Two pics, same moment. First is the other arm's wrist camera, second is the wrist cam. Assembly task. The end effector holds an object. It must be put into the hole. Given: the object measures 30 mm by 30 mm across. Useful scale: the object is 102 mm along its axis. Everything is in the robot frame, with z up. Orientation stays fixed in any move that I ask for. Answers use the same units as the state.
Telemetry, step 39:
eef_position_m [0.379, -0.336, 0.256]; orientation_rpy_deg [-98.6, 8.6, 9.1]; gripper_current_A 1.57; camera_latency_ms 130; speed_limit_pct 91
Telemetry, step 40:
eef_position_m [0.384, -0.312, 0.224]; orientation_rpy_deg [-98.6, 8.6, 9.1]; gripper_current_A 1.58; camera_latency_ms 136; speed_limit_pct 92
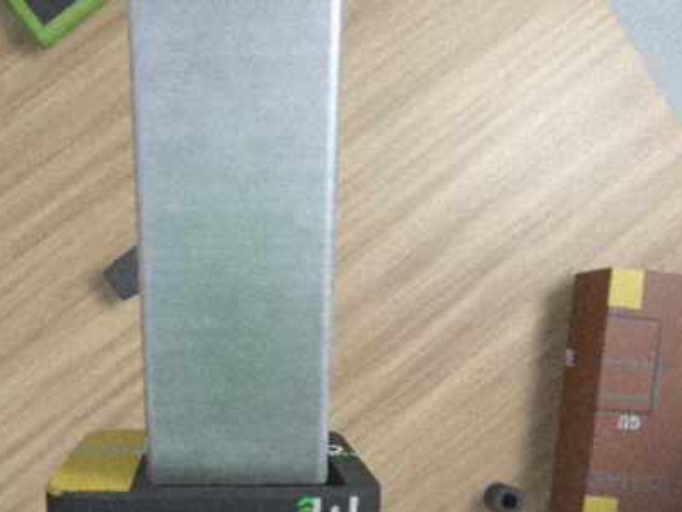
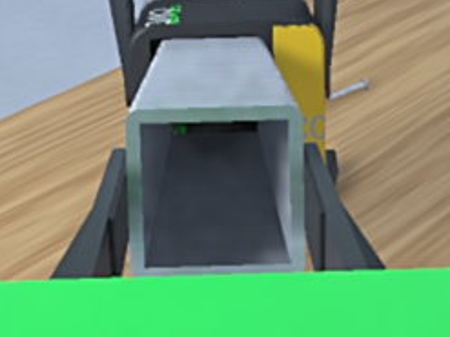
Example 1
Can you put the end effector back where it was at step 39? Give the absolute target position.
[0.379, -0.336, 0.256]
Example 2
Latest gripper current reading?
1.58 A
